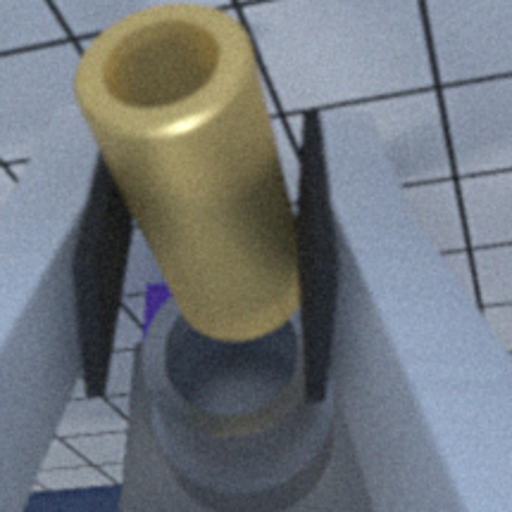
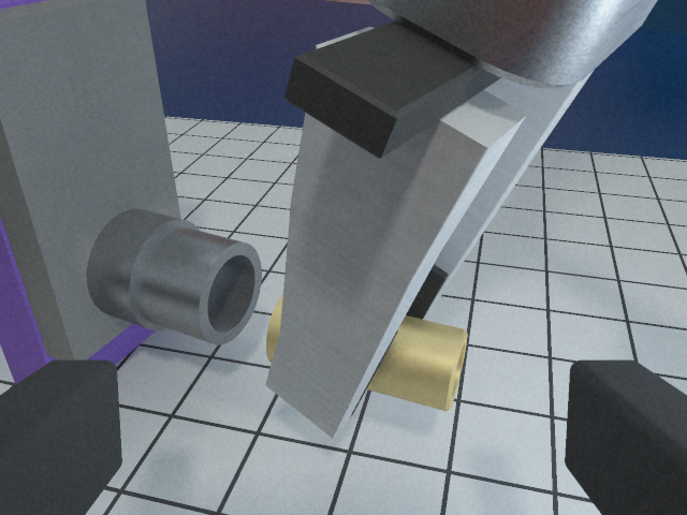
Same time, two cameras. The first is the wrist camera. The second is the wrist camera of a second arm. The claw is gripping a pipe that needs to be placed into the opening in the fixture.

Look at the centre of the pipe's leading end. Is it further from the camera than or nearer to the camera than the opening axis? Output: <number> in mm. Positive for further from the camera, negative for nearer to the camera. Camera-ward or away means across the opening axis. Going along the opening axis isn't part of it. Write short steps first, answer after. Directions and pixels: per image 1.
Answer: Image 1: leading end at (240, 279), opening at (231, 350)
Image 2: leading end at (283, 326), opening at (232, 293)
Let g be the gap along the axis, d the offset away from image 1's camera, and s the offset to the right in image 1
s ≈ 3.8 mm
In image 1 it looks 10.2 mm out along the axis: 0.44 g + 0.9 d - 0.02 s = 10.2
In image 2 it looks 15.7 mm out along the axis: 0.85 g + 0.41 d - 0.32 s = 15.7
Solving: g = 18.8 mm, d = 2.2 mm
=> 2.2
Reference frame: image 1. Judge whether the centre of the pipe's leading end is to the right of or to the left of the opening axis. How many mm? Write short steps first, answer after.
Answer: Leading end at (240, 279), opening at (231, 350)
Gap along the axis ≈ 18.7 mm
Pushed straight in, it lands at (250, 333)
Its miss has a component of 22.2 px to the right
Scale that way ≈ 5.91 px/mm
Offset = 22.2 / 5.91 = 3.8 mm
=> Right, 3.8 mm
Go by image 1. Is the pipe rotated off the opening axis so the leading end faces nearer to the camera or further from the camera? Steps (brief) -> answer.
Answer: If it were straight, the pipe would be seen about 30° from end-on
It's seen about 33° from end-on
Its back end leans 33 - 30 = 3° further from the camera, so its leading end points nearer to the camera
=> Nearer
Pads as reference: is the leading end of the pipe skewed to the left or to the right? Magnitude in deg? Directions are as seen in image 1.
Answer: Right, 12 degrees
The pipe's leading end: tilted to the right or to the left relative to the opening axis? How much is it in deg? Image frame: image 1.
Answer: Right, 6 degrees
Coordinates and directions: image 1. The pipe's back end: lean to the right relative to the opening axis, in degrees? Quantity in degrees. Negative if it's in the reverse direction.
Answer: -6
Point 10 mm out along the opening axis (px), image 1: (225, 323)
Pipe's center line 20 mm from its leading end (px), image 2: (352, 343)
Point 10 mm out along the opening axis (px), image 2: (262, 302)
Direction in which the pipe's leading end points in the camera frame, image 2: [-0.94, -0.20, 0.29]
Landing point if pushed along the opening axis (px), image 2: (227, 308)
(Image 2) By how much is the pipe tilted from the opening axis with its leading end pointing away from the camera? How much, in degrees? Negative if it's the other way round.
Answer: -5
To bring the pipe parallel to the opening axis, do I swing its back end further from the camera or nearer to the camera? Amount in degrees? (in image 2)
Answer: Nearer, 5 degrees
